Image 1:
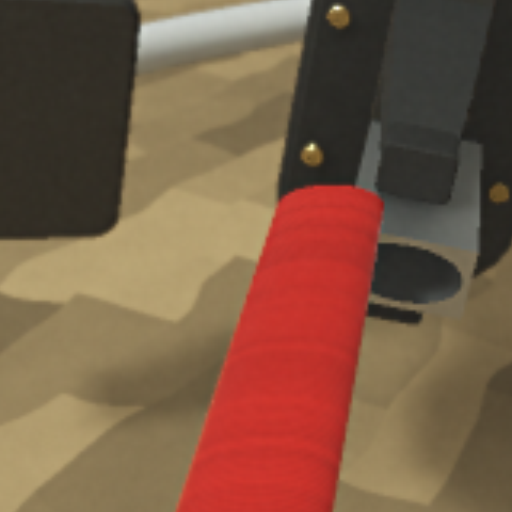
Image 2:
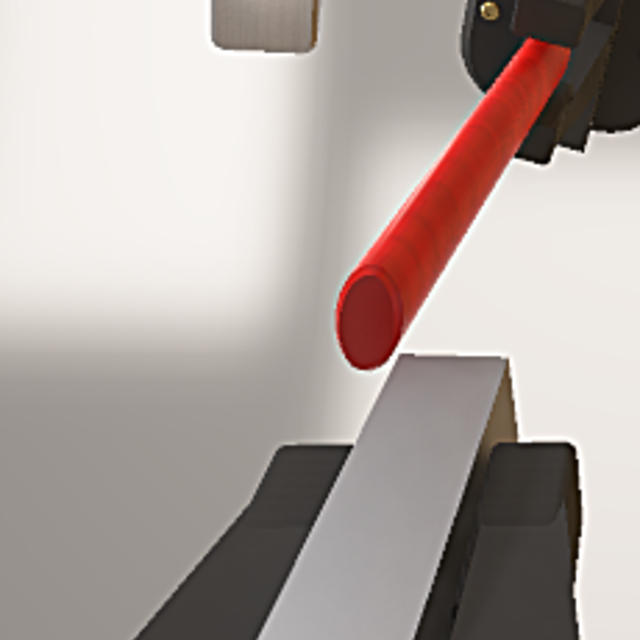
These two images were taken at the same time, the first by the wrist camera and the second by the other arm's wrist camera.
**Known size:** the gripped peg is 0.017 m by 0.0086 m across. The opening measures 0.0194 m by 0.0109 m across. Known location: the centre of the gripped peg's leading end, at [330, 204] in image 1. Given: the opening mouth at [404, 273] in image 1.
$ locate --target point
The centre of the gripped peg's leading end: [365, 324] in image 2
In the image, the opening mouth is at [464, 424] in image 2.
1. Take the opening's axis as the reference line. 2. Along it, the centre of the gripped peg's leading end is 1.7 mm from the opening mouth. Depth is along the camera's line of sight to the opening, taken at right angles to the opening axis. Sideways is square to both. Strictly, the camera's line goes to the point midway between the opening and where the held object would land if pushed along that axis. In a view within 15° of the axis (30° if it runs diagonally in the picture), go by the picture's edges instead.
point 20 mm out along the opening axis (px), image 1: [393, 352]
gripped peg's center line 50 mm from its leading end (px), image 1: [269, 453]
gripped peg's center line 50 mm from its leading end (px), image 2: [497, 128]
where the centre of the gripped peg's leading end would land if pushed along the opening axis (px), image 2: [360, 333]
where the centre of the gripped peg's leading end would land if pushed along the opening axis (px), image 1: [332, 199]
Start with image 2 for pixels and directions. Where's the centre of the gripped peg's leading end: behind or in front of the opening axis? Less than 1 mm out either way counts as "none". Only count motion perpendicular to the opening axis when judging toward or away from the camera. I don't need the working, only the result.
in front
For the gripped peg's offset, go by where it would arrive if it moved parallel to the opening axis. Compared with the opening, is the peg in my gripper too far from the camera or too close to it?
It's too close to the camera.
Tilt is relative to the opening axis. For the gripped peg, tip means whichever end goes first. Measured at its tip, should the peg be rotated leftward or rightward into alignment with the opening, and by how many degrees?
Rightward, 4°
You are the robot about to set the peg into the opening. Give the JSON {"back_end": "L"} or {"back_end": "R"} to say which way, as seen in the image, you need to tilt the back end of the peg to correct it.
{"back_end": "L"}
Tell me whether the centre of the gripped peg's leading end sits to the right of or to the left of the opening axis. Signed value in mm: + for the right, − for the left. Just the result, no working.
-16.0
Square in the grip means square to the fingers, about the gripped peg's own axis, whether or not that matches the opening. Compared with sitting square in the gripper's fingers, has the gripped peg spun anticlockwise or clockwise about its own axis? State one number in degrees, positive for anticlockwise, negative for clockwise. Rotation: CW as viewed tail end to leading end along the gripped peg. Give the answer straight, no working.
0
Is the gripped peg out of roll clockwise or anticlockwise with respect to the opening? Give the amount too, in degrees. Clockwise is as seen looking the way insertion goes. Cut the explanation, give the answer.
anticlockwise, 16°
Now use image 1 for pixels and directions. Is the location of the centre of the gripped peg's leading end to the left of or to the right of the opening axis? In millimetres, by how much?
left, 13.7 mm
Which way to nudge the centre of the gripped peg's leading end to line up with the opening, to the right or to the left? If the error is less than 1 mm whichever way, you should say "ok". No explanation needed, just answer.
right
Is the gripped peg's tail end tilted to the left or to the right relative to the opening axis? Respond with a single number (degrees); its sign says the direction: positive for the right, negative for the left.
+1
